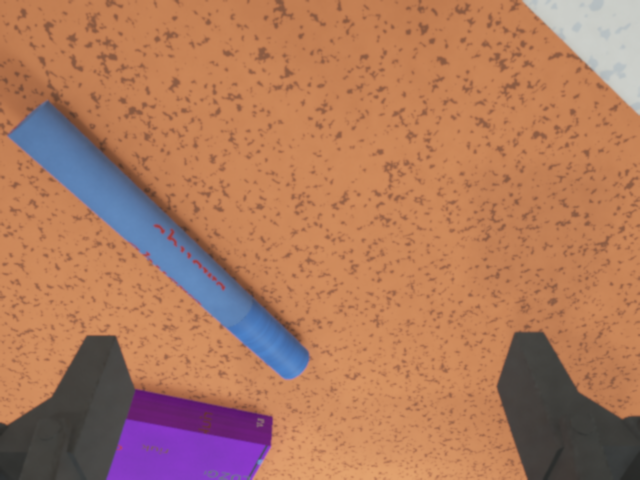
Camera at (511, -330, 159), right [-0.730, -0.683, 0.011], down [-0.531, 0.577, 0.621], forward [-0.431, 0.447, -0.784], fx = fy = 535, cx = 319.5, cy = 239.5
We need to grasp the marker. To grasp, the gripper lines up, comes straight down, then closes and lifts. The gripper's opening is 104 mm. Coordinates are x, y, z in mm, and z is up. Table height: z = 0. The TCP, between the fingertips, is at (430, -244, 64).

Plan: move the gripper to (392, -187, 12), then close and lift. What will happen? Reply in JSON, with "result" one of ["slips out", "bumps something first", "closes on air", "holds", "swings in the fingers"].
{"result": "slips out"}

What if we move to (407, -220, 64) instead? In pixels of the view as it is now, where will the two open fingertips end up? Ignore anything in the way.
(154, 432) and (485, 429)
